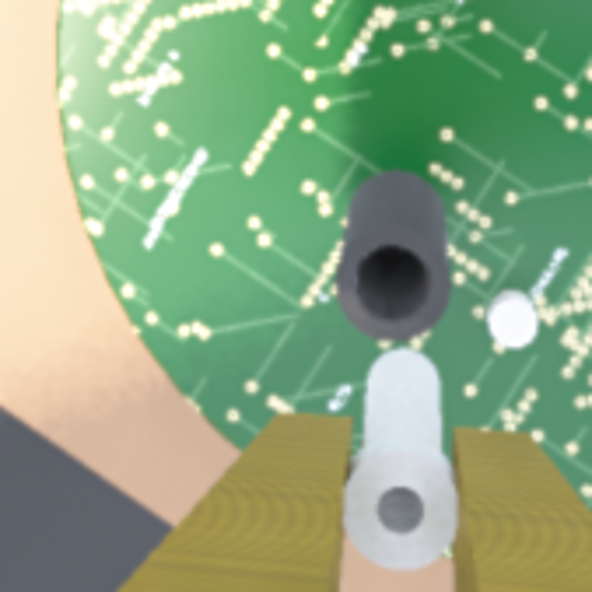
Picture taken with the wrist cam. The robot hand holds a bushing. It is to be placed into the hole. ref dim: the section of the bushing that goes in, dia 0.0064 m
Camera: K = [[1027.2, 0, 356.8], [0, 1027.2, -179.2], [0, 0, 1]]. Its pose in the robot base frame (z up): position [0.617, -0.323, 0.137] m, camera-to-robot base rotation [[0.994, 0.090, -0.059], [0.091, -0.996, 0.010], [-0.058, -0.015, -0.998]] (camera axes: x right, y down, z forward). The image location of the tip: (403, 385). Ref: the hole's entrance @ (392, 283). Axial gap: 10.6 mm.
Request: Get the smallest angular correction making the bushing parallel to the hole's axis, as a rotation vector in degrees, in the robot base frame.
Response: [0, 0, 0]
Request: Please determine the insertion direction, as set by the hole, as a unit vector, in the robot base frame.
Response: [0.00, 0.00, -1.00]
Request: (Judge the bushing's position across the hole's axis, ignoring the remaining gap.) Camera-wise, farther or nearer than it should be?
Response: Farther
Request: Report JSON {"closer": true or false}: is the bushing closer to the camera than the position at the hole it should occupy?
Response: {"closer": false}
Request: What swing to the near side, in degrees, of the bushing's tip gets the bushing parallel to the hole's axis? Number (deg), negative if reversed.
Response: 0
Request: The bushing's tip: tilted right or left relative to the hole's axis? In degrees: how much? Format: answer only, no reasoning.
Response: 0°
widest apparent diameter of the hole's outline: 75 px
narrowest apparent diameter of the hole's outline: 73 px
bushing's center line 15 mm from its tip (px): (401, 491)
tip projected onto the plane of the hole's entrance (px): (404, 328)
